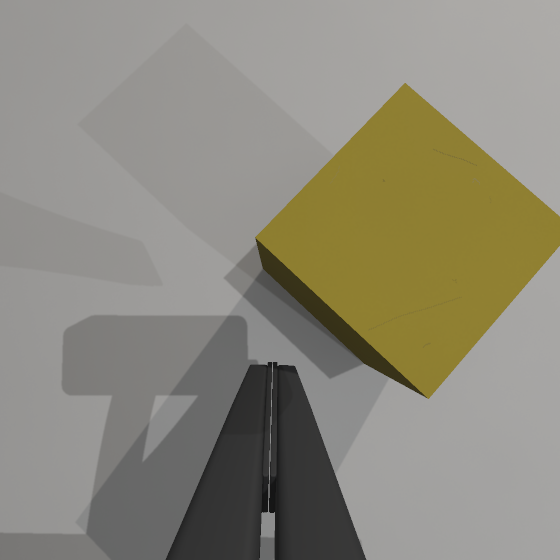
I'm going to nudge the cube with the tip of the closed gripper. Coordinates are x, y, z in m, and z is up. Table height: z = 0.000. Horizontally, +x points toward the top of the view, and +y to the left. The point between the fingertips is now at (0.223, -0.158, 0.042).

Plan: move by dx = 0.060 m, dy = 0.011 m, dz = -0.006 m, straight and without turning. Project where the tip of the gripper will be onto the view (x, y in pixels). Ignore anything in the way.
(239, 183)

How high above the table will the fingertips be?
0.035 m

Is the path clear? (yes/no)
no
